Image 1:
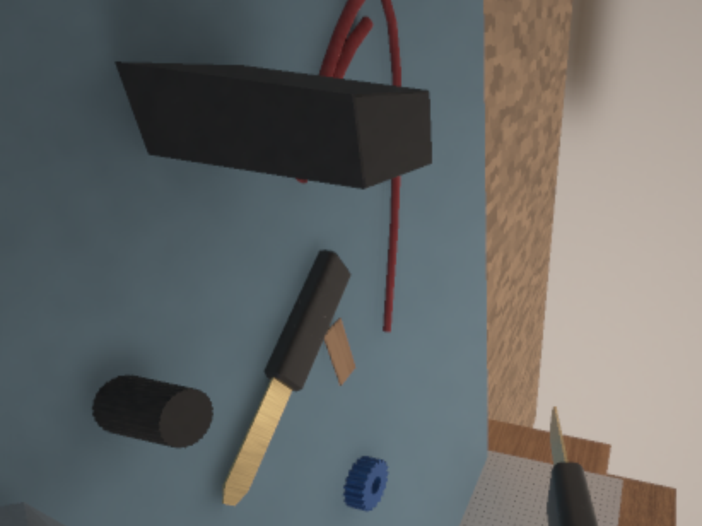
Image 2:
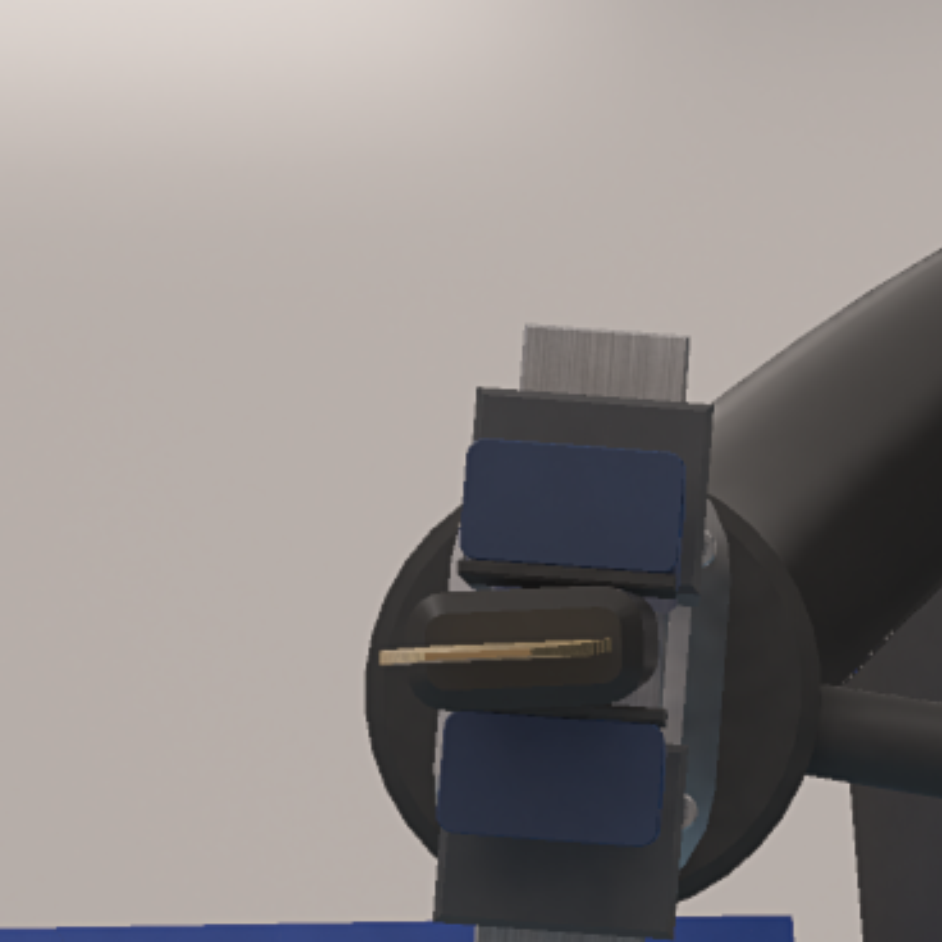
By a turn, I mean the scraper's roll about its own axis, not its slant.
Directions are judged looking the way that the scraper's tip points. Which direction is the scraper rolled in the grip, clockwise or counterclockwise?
Clockwise

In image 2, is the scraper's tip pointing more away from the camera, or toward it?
Toward
